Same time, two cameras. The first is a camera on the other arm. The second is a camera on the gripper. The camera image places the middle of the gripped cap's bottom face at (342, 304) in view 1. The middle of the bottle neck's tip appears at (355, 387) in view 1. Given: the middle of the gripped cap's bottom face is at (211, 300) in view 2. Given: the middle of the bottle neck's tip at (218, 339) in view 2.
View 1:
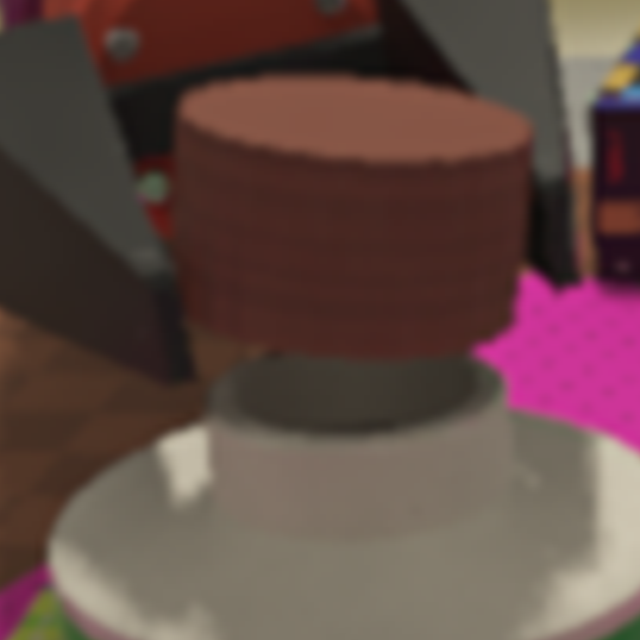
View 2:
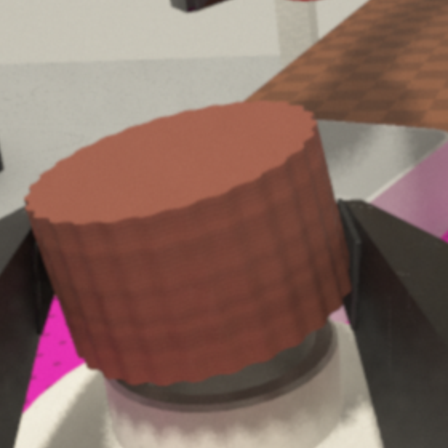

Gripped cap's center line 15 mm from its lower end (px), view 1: (351, 187)
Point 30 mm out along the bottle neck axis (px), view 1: (340, 154)
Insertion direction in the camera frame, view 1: [0.07, 0.95, 0.31]
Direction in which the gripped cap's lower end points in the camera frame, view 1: [-0.06, 0.96, 0.28]
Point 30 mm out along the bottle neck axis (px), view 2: (193, 162)
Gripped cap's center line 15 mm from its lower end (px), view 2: (185, 211)
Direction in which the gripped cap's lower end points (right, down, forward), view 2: [0.26, 0.92, 0.30]
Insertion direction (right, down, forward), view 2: [0.13, 0.95, 0.30]
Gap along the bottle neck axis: 0.0094 m
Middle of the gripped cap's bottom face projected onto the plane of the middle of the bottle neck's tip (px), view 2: (219, 354)
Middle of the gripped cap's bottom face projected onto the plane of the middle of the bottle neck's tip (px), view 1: (347, 374)

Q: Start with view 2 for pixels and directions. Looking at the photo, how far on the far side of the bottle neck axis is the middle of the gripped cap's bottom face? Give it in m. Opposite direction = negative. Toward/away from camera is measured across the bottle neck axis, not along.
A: -0.0047

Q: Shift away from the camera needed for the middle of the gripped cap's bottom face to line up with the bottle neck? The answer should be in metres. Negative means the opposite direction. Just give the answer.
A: 0.0047
